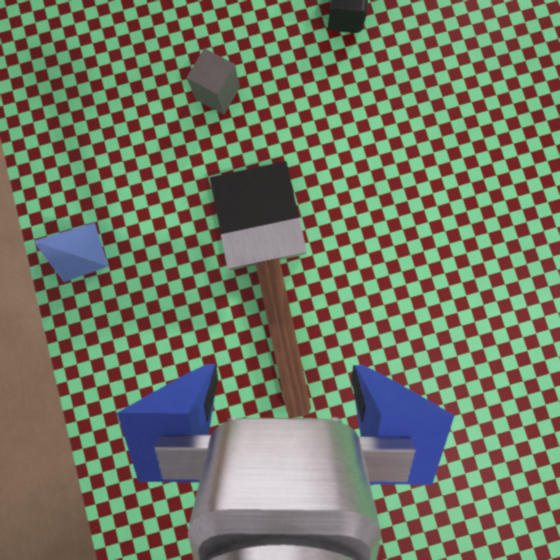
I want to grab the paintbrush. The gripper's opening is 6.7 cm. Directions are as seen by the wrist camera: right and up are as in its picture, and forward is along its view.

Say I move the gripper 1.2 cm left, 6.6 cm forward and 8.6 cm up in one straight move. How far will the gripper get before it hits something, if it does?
All the way
